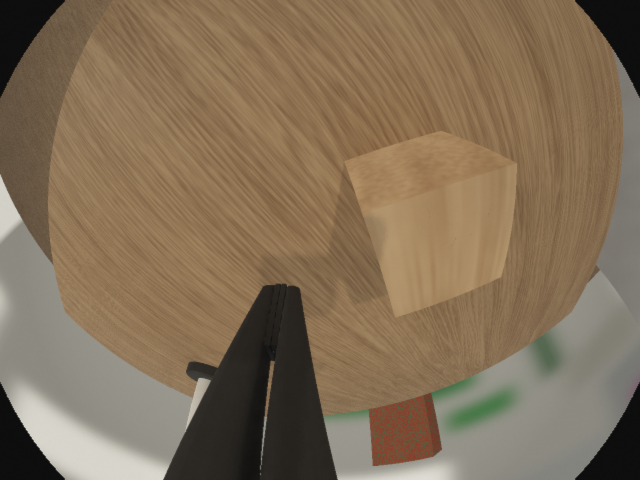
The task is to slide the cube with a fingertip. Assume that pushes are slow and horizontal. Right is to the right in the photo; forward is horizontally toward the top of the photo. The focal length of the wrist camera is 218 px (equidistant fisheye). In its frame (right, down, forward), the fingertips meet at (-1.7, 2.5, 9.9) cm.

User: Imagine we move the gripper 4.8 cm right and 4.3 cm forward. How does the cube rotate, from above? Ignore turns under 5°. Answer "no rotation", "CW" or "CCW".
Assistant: CW

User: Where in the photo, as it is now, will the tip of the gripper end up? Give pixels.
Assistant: (404, 213)

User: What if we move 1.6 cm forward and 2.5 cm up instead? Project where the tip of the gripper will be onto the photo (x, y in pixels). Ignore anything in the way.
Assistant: (268, 318)
